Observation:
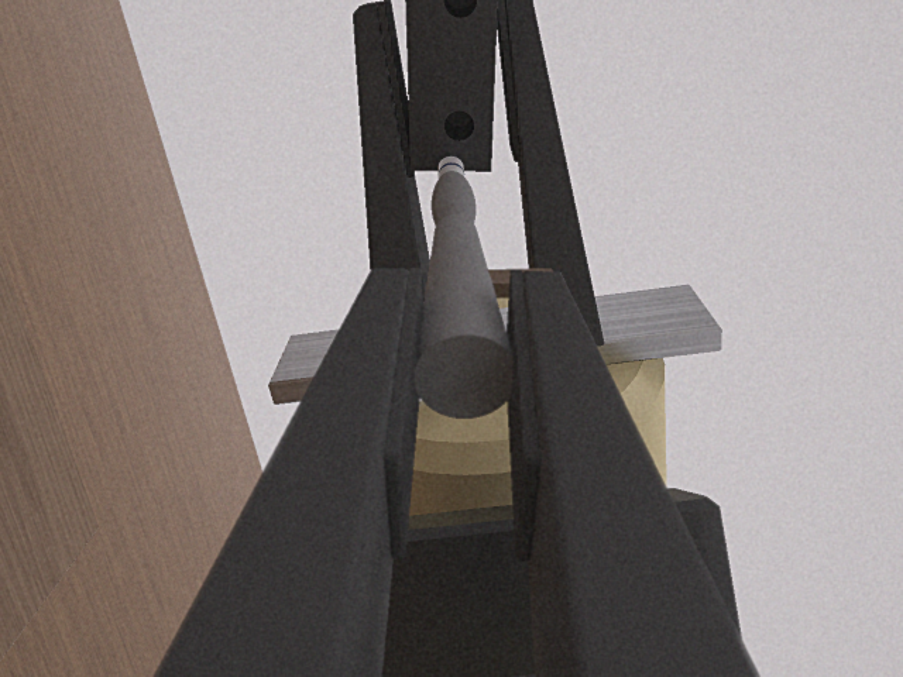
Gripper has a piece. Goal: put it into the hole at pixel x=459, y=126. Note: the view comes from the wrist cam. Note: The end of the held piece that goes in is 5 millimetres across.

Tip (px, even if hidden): (450, 166)
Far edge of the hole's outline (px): (458, 140)
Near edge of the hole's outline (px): (459, 110)
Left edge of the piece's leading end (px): (441, 166)
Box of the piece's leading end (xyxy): [441, 157, 459, 174]
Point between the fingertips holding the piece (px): (464, 315)
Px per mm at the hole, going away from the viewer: 5.2
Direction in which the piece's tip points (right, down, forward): [-0.02, -0.54, 0.84]

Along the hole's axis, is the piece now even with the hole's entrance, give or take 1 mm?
Yes
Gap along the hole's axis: 0 mm
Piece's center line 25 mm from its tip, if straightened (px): (449, 223)
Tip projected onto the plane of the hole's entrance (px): (450, 165)

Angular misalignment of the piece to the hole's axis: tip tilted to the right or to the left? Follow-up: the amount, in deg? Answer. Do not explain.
Left, 2°

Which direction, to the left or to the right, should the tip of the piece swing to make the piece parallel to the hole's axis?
Right

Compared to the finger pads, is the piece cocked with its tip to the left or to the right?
Left

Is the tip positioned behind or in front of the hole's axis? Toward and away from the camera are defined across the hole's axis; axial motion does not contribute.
Behind

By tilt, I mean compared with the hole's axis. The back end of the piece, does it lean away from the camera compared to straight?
No

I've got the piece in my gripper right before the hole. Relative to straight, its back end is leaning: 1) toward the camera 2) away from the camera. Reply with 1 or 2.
1
